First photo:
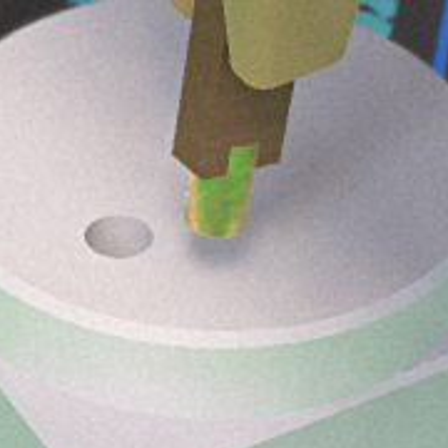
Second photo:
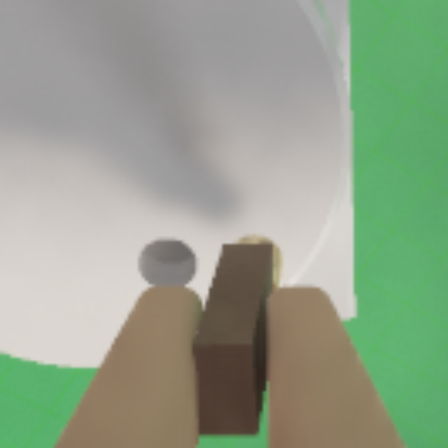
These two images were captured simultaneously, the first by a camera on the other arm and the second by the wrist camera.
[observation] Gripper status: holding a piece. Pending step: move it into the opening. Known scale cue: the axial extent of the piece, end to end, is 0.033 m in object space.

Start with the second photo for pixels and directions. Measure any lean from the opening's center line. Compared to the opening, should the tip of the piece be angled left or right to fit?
Left.

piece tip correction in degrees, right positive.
-5.2

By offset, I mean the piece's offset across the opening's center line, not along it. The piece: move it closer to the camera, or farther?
Farther

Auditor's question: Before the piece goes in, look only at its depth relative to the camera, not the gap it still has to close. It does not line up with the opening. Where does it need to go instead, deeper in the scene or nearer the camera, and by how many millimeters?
Deeper in the scene, 5.6 mm

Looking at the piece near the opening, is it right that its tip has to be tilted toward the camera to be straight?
Yes

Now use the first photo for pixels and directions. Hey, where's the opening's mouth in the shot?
(118, 236)

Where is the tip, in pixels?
(214, 222)

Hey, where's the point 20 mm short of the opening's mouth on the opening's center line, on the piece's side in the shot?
(128, 70)

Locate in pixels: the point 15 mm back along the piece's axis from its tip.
(238, 82)

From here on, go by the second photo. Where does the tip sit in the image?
(255, 259)

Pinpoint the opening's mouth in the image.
(167, 264)

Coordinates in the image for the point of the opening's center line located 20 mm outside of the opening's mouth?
(155, 352)

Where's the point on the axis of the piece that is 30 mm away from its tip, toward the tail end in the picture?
(228, 376)

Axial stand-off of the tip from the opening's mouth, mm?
7.7 mm

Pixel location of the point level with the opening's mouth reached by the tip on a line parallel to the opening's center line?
(255, 229)

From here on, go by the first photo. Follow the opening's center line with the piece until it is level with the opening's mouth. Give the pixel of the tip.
(208, 283)
